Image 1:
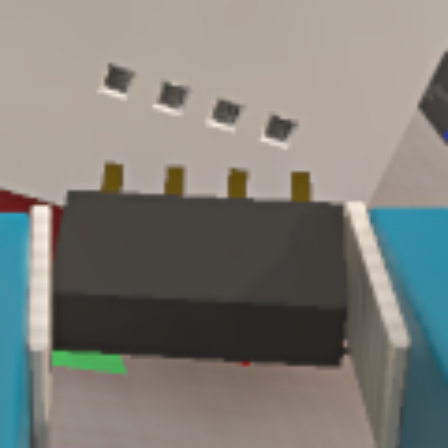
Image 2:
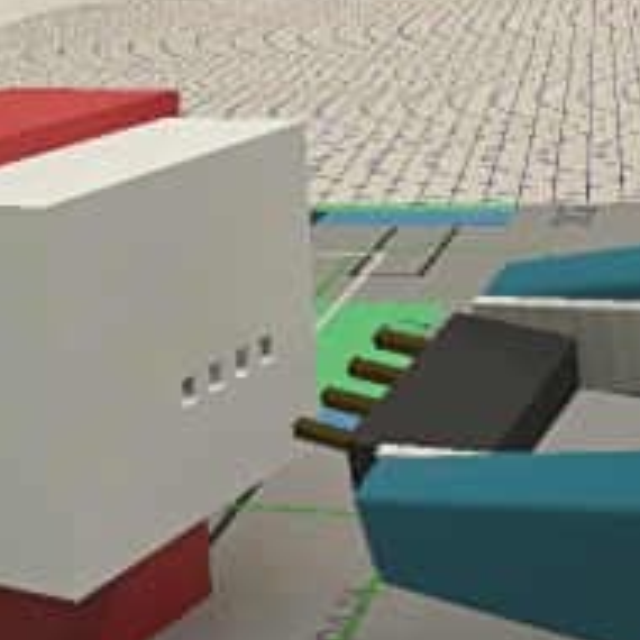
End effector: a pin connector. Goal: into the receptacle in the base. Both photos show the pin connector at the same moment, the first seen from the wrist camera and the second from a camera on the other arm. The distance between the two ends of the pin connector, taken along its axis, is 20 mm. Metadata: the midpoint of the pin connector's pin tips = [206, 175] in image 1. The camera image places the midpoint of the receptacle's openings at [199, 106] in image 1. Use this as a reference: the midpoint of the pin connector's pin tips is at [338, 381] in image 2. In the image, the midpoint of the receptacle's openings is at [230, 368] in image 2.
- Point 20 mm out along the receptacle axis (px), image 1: [214, 224]
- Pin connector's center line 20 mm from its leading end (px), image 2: [529, 429]
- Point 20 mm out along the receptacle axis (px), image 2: [413, 388]
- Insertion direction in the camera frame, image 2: [-0.83, -0.08, 0.56]
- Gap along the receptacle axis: 12.1 mm
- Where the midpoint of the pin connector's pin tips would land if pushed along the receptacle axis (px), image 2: [229, 369]
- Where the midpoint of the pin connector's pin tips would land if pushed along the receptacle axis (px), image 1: [198, 107]
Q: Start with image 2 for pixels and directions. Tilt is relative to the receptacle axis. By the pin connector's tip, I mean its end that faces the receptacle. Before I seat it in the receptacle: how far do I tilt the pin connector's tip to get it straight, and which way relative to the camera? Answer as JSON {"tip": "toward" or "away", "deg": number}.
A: {"tip": "toward", "deg": 2}
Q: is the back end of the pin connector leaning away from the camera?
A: no
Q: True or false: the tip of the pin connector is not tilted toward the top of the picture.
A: False
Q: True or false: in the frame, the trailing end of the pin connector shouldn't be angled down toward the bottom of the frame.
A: True
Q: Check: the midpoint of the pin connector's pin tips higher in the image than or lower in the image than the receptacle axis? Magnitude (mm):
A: Lower, 0.1 mm
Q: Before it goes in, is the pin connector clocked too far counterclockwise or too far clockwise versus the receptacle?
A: counterclockwise
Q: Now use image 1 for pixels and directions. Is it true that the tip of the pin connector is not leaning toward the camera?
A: No
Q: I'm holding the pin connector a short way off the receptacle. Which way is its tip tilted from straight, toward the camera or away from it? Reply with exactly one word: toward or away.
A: toward
